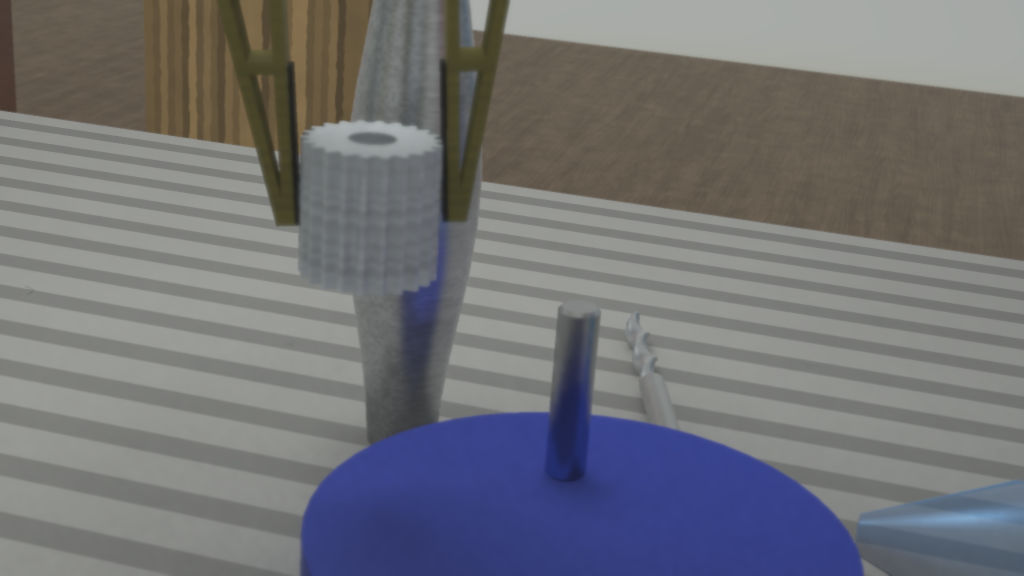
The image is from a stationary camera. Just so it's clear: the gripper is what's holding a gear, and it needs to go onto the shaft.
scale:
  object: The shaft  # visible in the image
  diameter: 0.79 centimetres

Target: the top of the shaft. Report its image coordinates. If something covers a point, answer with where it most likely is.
(579, 306)
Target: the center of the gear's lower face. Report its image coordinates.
(367, 271)
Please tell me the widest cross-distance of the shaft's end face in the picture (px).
36 px
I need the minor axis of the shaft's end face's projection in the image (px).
13 px
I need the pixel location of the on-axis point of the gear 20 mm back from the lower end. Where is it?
(371, 160)
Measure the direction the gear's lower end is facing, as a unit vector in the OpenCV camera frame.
[-0.07, 0.93, 0.35]
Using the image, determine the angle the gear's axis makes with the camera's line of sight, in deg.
69.9 degrees
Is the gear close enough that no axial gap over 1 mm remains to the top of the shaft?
no
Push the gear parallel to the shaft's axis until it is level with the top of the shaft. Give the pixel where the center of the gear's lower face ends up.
(366, 315)
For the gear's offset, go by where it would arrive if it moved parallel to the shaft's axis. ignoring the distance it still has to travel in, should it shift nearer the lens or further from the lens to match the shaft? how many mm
further from the lens, 11 mm
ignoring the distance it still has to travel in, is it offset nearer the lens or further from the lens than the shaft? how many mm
nearer the lens, 11 mm
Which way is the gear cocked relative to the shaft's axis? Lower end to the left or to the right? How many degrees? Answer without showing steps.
0.0 degrees
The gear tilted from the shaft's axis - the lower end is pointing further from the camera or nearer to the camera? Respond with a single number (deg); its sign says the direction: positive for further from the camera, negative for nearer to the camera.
0.0
